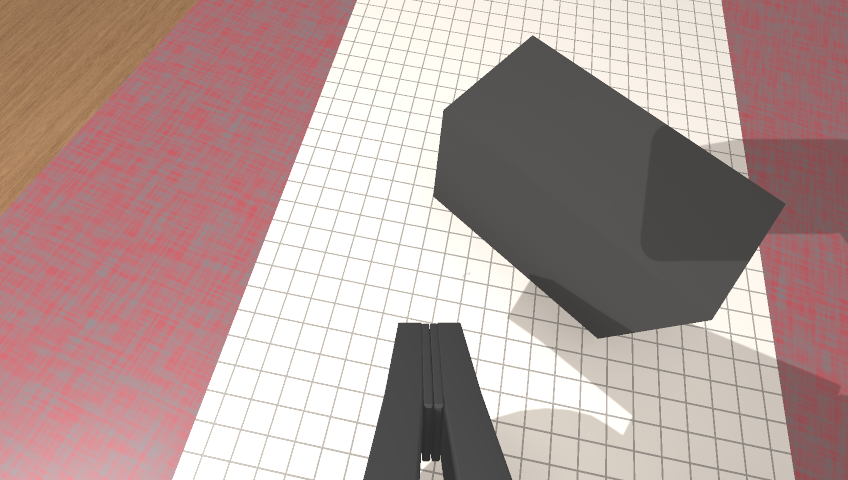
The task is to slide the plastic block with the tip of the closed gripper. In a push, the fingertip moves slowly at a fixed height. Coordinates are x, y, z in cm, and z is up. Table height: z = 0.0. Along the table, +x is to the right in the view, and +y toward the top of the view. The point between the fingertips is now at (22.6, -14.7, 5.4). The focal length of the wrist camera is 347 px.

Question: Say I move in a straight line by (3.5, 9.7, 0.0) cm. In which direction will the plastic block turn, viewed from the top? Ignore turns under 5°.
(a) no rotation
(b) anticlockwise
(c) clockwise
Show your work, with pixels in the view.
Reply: The push goes from (428, 349) to (517, 88).
In the view, it goes mostly up.
The center of mass is at (567, 199). Projected to the push's height, it's at (594, 169).
The push's line passes left of the center of mass.
Pushing up, left of the center of mass, turns it clockwise.
Answer: c
